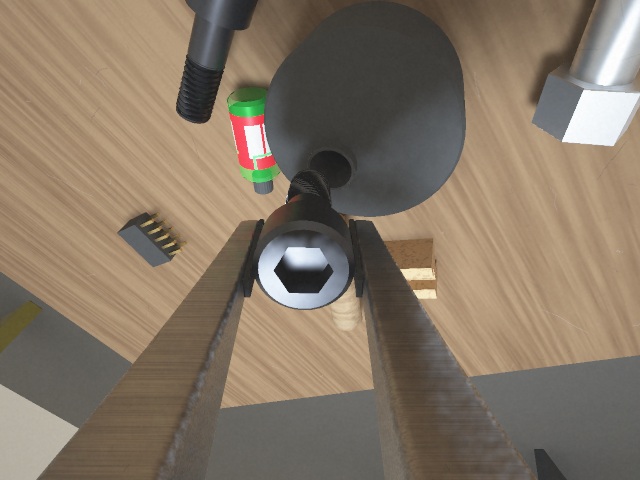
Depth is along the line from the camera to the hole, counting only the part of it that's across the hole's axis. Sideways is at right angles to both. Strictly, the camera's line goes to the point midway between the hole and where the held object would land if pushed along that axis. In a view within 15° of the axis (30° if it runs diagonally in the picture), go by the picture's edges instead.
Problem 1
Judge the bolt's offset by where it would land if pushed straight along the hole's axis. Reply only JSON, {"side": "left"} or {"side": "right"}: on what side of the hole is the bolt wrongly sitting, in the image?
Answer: {"side": "left"}

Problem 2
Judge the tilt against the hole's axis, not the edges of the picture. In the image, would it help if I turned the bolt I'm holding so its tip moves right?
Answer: Yes

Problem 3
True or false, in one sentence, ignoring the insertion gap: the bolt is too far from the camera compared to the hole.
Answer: True, it is too far from the camera.

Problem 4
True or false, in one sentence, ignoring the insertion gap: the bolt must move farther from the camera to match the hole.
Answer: False, it must not move farther from the camera.

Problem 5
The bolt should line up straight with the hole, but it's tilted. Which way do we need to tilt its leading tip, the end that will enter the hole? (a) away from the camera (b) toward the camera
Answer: b
